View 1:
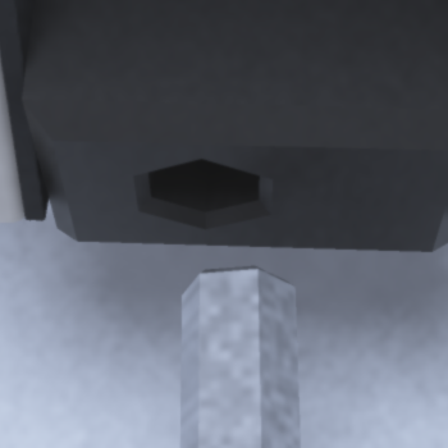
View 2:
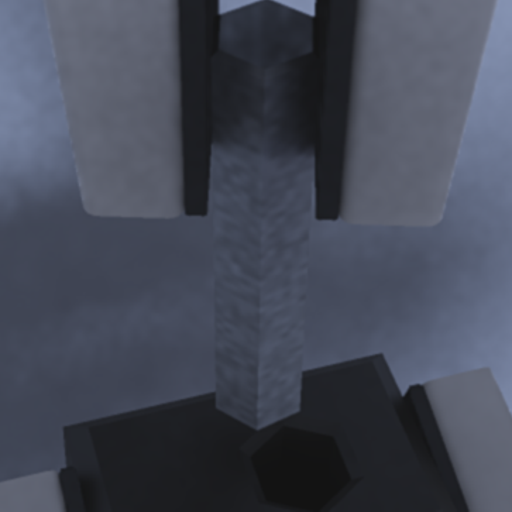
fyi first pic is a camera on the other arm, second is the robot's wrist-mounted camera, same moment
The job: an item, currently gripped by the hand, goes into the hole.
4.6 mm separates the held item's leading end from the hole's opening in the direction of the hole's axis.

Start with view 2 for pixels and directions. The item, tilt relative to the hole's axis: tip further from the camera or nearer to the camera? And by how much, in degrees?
further, 1 deg
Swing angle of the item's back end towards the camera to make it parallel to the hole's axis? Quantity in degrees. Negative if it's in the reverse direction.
-1
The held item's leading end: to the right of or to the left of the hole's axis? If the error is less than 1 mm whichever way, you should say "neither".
left
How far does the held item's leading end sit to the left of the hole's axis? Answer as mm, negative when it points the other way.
4
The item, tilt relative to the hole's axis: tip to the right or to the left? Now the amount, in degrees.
right, 2 deg
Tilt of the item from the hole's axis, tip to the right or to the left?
right
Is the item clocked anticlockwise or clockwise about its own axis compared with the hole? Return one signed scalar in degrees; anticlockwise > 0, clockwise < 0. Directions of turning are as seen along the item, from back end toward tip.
-19
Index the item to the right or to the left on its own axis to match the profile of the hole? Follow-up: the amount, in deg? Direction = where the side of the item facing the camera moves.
right, 19 deg
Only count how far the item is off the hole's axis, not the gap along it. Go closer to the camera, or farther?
Closer.
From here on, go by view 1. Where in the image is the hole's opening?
(203, 195)
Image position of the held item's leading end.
(238, 284)
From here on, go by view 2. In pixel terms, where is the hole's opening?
(301, 462)
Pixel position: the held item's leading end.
(258, 392)
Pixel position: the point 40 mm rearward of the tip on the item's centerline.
(265, 53)
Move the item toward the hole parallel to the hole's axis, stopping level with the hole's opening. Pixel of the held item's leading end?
(255, 422)
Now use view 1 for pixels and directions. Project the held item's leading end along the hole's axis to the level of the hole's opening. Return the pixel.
(239, 226)
